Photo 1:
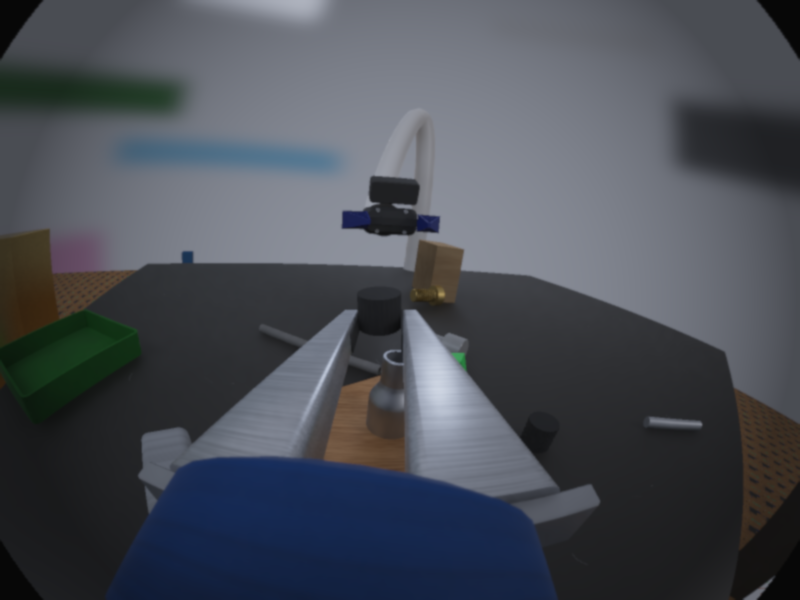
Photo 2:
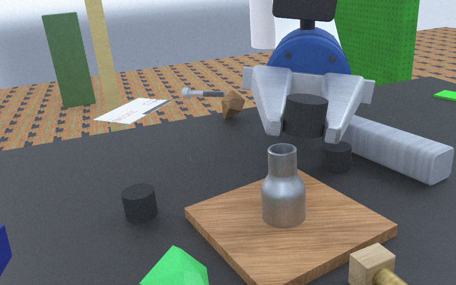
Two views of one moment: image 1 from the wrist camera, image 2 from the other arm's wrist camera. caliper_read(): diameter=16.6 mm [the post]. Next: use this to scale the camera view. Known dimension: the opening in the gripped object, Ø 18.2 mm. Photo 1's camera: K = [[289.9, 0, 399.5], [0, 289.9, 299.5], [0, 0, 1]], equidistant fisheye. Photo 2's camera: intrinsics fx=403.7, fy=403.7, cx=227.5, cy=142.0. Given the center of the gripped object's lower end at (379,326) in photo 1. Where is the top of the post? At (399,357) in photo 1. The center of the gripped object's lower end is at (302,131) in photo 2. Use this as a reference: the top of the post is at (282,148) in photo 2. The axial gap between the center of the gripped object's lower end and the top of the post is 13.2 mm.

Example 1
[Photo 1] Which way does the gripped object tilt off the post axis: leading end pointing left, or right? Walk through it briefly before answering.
Leading end at (379,326)
10 mm back along its center line: (379,308)
If it were straight, that would be at (382,308)
The difference has a component of 2.7 px left
At about 1.98 px/mm, that's 2.7 / 1.98 = 1.4 mm
Its top leans asin(1.4 / 10) = 8° that way, so its leading end points right
So: right
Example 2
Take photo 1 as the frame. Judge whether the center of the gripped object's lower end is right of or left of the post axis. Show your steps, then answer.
Leading end at (379,326), post at (399,357)
Gap along the axis ≈ 13.2 mm
Pushed straight on, it lands at (377,349)
Its miss has a component of 23.0 px left
Scale that way ≈ 1.91 px/mm
Offset = 23.0 / 1.91 = 12.0 mm
So: left
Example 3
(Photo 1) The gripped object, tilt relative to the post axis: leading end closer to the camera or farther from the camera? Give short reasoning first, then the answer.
If it were straight, the gripped object would be seen about 69° from end-on
It's seen about 65° from end-on
Its top leans 69 - 65 = 4° closer to the camera, so its leading end points farther from the camera
So: farther
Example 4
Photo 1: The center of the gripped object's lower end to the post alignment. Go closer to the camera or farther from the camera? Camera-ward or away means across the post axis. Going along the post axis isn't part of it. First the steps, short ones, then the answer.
Photo 1: leading end at (379,326), post at (399,357)
Photo 2: leading end at (302,131), post at (282,148)
Let g be the gap along the axis, d the offset away from photo 1's camera, and s the offset to the right in photo 1
s ≈ -12.0 mm
In photo 1 it looks 14.0 mm out along the axis: 0.89 g + 0.45 d + 0.02 s = 14.0
In photo 2 it looks 9.2 mm out along the axis: 0.91 g - 0.41 d + 0.05 s = 9.2
Solving: g = 13.2 mm, d = 5.5 mm
So: closer
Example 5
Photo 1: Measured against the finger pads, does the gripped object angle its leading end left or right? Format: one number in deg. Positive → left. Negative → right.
0
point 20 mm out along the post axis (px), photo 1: (404,321)
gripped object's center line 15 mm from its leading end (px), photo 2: (306,104)
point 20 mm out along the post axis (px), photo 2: (281,116)
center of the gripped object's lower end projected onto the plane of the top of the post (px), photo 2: (302,153)
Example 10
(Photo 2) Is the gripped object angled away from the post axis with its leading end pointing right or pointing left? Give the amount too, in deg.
left, 8°
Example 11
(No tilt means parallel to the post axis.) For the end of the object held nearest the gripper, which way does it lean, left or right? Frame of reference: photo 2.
right
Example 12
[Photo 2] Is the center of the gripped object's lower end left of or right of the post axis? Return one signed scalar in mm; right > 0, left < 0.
11.5
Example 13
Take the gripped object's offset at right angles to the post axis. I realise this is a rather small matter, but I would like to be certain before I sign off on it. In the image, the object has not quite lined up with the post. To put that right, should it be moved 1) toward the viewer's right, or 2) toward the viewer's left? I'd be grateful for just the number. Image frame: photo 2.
2
